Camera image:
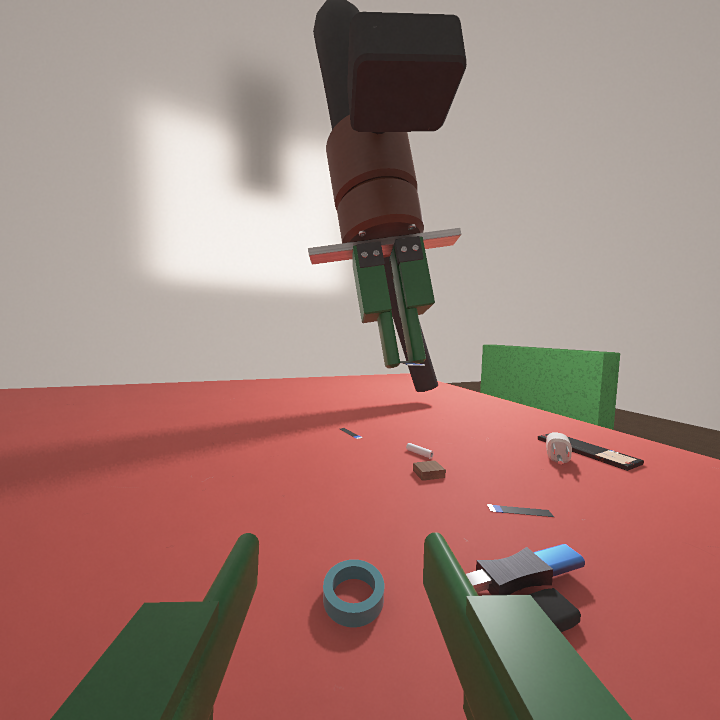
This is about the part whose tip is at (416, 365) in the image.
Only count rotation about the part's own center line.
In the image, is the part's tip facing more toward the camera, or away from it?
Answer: Toward

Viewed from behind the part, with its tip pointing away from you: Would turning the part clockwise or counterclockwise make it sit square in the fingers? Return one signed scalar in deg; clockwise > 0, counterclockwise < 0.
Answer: 10
